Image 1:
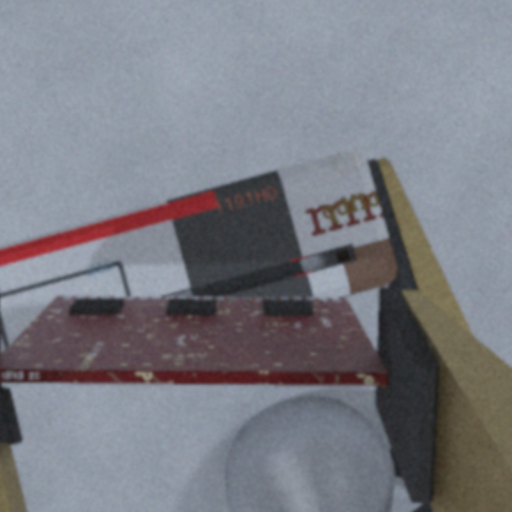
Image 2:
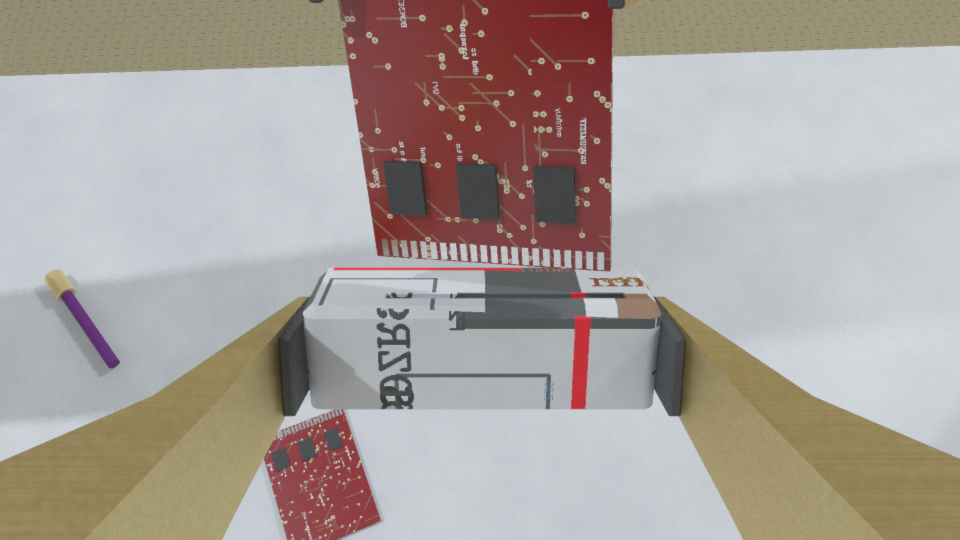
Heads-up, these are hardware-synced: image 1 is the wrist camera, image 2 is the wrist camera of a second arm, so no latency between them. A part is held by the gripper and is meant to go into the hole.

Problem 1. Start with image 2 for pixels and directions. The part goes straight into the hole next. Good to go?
Not yet. Swing the part's tail end 4 degrees to the right and 7 degrees away from the viewer, pivoting on its leading end. Turn it 15 degrees anticlockwise, as seen from its tail end. Shift the part 3 mm to the right and 1 mm away from the viewer. Then guide it straight in.
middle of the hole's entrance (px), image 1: [216, 289]
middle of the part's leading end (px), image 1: [200, 301]
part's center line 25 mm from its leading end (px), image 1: [196, 326]
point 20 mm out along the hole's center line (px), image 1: [219, 288]
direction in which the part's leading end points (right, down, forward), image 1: [0.04, -0.07, 1.00]
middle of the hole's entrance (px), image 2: [505, 295]
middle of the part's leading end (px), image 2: [490, 262]
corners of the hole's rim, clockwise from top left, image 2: [387, 292], [623, 292], [625, 297], [385, 297]
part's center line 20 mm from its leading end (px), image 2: [482, 164]
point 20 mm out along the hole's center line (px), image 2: [506, 197]
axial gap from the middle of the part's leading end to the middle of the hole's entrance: 7 mm
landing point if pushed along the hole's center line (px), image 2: [490, 297]
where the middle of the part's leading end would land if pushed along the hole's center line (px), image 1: [200, 301]
